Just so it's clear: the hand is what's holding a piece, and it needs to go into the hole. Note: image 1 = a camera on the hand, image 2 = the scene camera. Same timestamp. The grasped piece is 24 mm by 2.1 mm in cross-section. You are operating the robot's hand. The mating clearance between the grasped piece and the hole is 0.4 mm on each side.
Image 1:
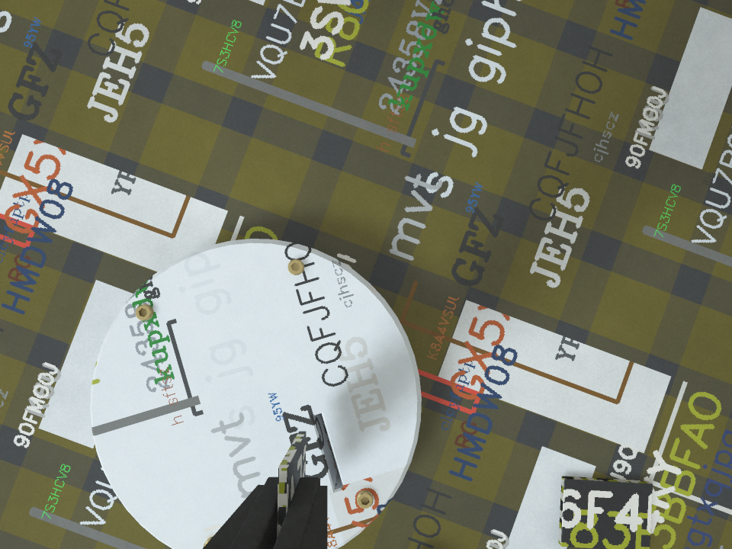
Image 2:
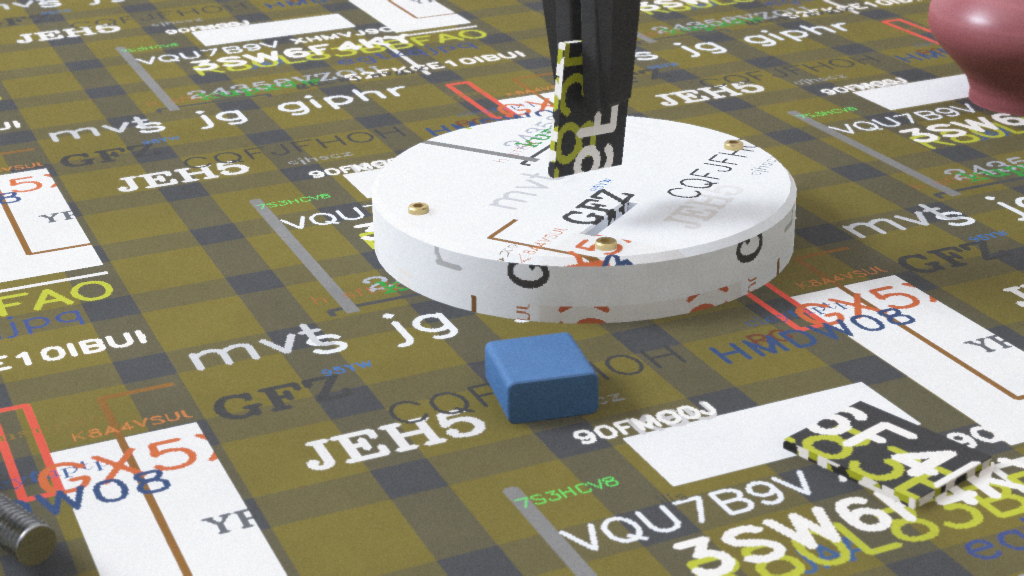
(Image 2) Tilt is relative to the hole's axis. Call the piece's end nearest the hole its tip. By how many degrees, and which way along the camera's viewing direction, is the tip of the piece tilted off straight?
5° toward the camera
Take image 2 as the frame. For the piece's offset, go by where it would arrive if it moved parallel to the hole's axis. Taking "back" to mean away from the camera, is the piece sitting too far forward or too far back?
too far back
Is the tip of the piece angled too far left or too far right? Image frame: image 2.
Too far left
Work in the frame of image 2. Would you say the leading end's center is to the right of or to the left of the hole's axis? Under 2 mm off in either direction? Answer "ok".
left
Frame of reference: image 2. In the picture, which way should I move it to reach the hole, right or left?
right
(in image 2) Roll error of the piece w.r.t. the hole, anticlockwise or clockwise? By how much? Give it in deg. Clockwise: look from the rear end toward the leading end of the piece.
clockwise, 17 deg
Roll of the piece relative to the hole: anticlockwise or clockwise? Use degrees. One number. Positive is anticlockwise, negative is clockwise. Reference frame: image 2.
-17
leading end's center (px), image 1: [302, 473]
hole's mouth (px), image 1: [328, 452]
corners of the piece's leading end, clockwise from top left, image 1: [299, 430], [306, 430], [304, 517], [297, 517]
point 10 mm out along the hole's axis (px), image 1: [325, 466]
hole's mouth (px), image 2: [611, 216]
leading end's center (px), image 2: [585, 170]
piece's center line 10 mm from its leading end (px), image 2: [589, 130]
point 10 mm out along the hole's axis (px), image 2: [611, 177]
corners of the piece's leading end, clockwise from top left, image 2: [547, 176], [615, 163], [621, 165], [553, 178]
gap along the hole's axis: 11 mm
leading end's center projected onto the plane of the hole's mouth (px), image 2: [585, 211]
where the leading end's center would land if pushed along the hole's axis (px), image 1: [306, 457]
